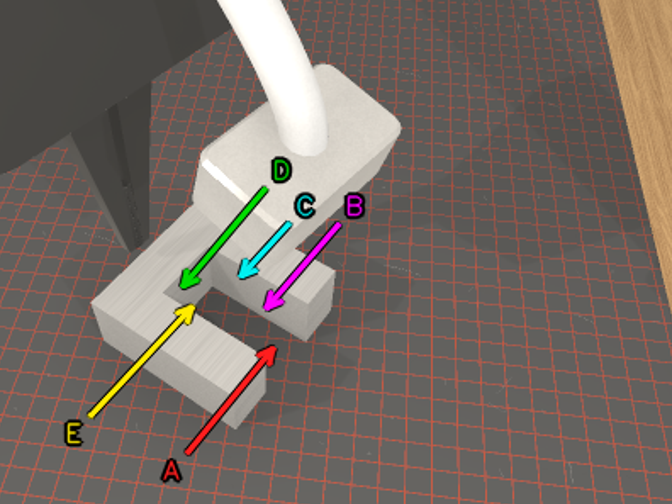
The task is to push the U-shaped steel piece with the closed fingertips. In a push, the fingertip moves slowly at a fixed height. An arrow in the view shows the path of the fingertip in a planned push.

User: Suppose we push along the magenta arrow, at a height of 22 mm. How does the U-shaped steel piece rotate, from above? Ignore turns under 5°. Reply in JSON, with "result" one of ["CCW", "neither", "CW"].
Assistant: {"result": "CW"}
